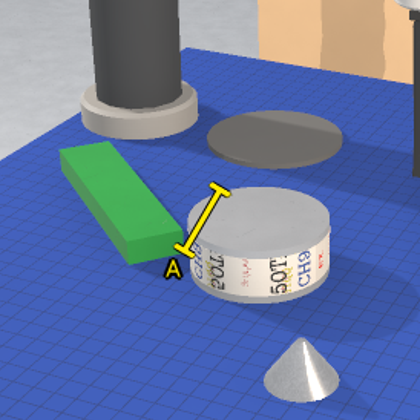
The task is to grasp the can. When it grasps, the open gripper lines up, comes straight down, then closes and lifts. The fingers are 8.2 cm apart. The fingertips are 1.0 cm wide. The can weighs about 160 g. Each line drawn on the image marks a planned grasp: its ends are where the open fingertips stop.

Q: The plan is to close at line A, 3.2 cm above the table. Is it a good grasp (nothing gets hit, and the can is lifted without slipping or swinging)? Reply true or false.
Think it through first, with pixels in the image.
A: Open fingertips: (184, 250) and (220, 189)
Way in: clear.
The fingers overlap it by 0.3 cm from their tips.
They meet a corner or a slope.
That's too steep for friction to hold.
Answer: false
